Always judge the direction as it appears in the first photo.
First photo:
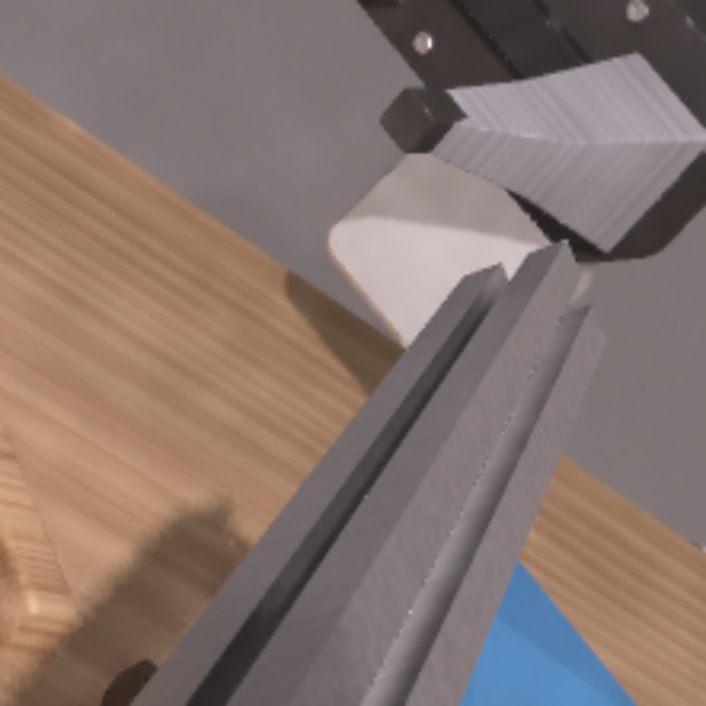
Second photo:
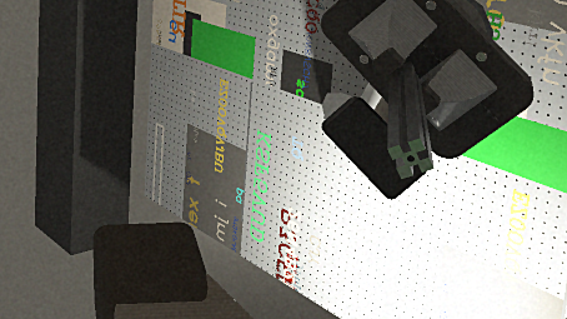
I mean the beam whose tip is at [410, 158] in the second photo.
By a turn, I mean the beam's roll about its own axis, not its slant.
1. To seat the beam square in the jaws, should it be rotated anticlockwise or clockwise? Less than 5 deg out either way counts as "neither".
clockwise
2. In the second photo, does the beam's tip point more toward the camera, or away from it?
toward
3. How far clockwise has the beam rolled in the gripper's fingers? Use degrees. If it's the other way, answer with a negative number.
-19
